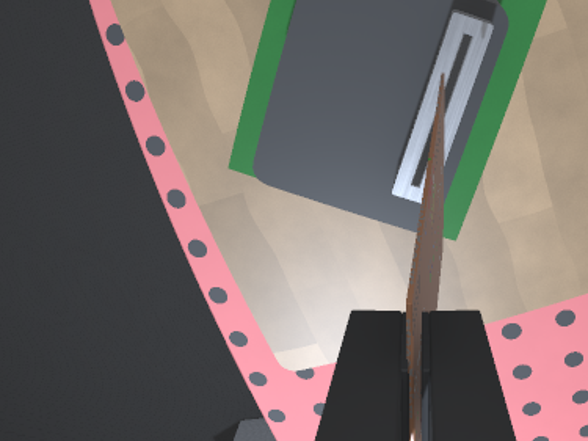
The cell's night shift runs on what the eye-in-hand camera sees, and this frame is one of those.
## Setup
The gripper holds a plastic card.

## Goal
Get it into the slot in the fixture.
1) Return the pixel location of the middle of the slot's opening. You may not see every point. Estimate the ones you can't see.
[441, 112]
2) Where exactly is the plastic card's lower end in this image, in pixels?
[442, 166]
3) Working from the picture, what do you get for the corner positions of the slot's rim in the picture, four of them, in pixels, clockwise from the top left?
[464, 33], [472, 36], [418, 186], [411, 184]
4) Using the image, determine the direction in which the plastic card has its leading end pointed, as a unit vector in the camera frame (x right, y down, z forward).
[0.09, -0.42, 0.90]
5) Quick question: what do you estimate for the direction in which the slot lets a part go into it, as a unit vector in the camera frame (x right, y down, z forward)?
[0.03, -0.28, 0.96]
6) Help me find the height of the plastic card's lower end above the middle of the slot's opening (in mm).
46.2 mm
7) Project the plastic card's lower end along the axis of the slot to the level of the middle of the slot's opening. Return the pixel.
[441, 116]
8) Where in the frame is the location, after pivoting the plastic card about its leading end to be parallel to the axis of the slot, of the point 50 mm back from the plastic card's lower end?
[443, 255]
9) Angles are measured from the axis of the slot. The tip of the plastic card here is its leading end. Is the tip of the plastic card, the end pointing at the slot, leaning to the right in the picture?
Yes
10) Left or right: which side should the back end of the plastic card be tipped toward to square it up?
Right
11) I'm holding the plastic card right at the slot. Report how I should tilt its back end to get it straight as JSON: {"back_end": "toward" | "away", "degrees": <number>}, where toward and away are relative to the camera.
{"back_end": "toward", "degrees": 8.7}
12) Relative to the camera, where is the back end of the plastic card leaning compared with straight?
Away from the camera
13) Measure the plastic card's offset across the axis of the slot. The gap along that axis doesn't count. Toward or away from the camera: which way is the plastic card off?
Away from the camera
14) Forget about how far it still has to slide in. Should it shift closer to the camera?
Yes
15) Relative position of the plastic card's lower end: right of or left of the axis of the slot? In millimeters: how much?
right, 0.2 mm
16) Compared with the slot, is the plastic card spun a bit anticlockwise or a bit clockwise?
anticlockwise
